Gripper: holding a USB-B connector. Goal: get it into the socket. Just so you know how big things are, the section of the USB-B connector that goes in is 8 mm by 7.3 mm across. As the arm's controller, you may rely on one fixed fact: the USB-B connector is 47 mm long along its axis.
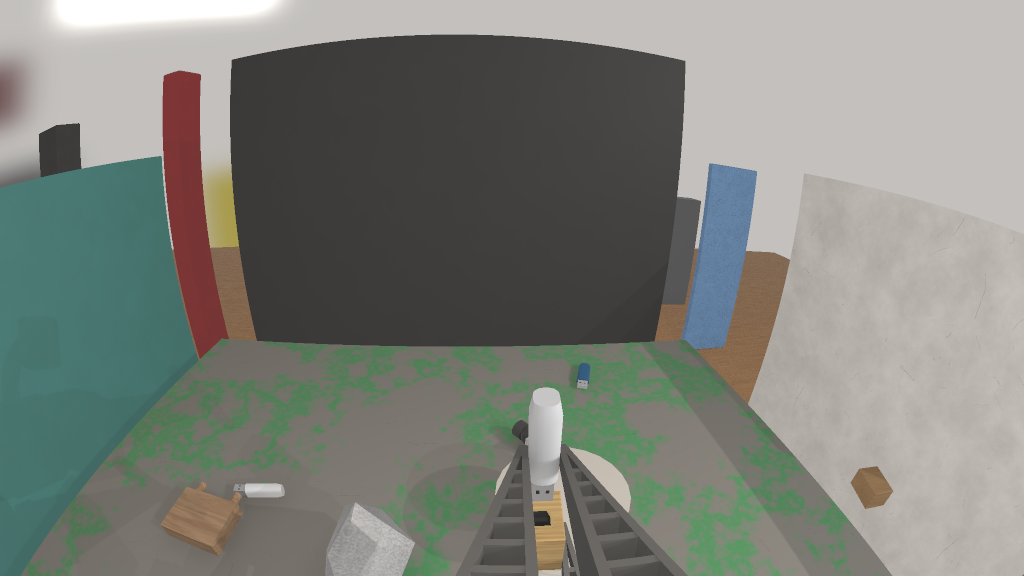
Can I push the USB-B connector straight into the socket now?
Yes. It's lined up and straight, so guide it straight in.
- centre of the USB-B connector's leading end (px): (541, 494)
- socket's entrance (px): (539, 518)
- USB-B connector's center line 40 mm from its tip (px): (545, 414)
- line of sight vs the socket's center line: 36.3°
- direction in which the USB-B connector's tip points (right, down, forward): [0.01, 0.94, 0.33]
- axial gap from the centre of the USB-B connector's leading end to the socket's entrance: 16.0 mm
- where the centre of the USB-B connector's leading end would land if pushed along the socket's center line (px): (540, 518)
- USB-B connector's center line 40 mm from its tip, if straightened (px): (545, 414)
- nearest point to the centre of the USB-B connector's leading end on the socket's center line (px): (541, 494)
